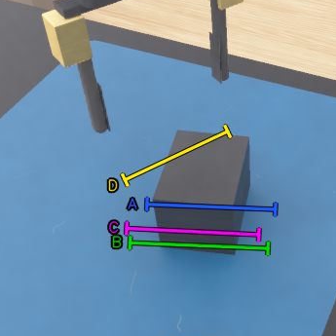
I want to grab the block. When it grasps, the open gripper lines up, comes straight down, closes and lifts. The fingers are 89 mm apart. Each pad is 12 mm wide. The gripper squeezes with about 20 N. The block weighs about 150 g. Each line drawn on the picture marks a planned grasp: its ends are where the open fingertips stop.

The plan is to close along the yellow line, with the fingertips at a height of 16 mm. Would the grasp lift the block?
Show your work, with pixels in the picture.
Open fingertips: (124, 179) and (227, 131)
Way in: clear.
Between the pads: nothing. They close 2 mm to the side of it.
Answer: No.
